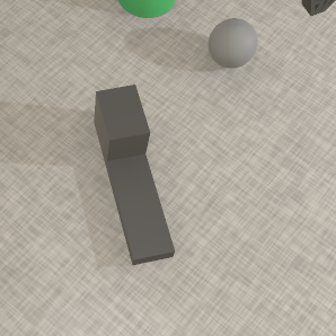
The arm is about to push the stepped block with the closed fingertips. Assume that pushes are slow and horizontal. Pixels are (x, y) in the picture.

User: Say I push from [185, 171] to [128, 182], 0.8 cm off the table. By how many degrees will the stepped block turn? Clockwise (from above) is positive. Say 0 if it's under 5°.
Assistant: 28
